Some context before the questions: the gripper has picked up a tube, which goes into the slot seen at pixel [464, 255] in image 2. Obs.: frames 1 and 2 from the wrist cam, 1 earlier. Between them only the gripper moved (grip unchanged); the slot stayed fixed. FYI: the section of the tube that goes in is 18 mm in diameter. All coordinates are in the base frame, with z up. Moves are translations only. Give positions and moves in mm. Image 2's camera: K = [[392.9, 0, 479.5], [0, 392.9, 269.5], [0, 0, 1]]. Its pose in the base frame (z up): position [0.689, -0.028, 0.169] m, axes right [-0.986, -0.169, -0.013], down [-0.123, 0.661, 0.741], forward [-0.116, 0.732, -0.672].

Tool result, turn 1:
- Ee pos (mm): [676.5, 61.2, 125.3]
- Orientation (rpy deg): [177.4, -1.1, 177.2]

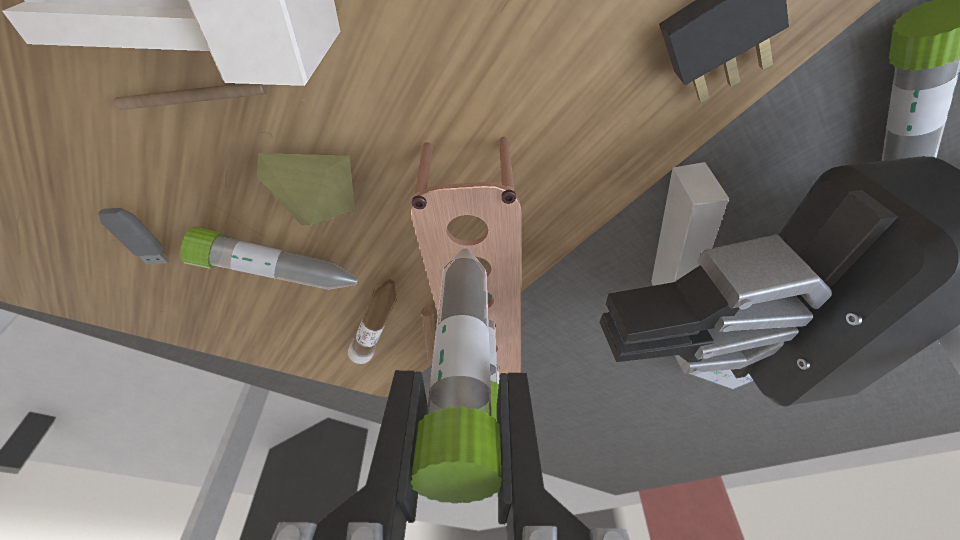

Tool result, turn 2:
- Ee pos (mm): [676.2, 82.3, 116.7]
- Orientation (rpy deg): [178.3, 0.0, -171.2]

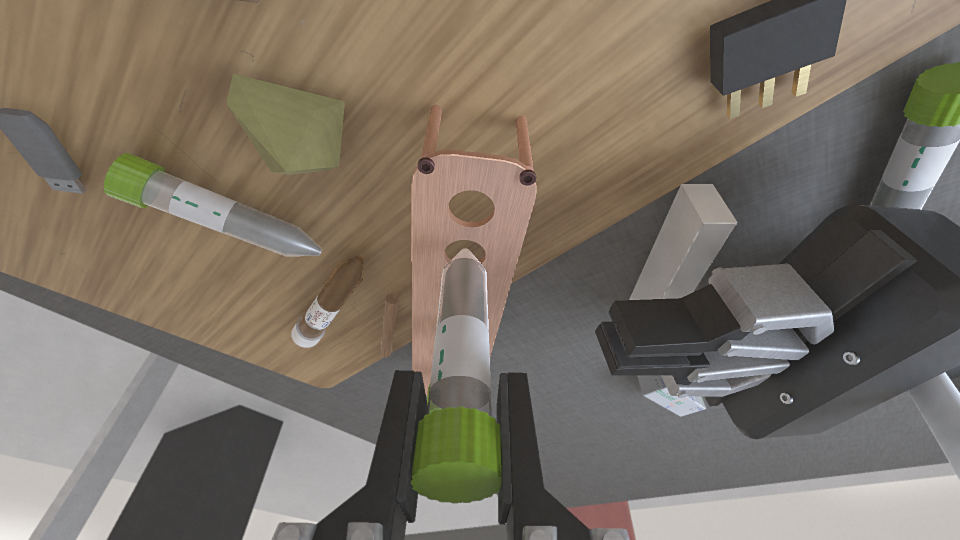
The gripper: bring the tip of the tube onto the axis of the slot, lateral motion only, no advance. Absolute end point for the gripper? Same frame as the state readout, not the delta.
[675.6, 89.4, 116.7]
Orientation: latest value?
[178.3, 0.0, -171.2]
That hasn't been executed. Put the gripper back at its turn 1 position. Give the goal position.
[676.5, 61.2, 125.3]
